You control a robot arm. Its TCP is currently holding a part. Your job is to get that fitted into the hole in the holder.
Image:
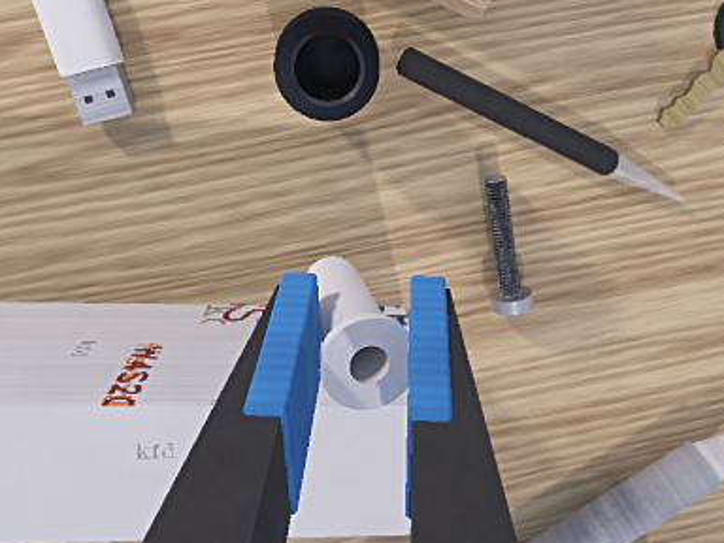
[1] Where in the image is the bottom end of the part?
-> (331, 283)
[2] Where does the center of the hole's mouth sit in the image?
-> (327, 68)
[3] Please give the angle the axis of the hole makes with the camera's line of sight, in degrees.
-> 3°
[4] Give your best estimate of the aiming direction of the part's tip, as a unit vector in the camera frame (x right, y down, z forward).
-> [-0.24, -0.22, 0.94]
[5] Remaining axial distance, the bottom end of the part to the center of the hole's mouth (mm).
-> Unclear from nearly end-on: roughly 0 to 13 mm. A side view would settle it.
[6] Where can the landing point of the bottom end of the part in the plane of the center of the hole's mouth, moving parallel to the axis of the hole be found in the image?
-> (331, 276)
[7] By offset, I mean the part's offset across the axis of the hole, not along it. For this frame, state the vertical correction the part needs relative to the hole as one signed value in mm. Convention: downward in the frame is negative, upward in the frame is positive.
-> +39 mm
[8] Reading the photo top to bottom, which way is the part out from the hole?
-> Toward the bottom
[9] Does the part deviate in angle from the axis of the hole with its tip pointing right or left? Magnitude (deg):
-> Left, 9°
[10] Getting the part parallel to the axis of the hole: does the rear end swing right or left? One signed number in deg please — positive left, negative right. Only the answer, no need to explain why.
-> 9
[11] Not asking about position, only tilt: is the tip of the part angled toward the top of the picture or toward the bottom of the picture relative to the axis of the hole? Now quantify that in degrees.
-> 0°
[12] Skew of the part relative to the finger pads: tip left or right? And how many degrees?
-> Left, 16°
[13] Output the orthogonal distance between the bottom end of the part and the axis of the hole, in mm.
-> 39 mm
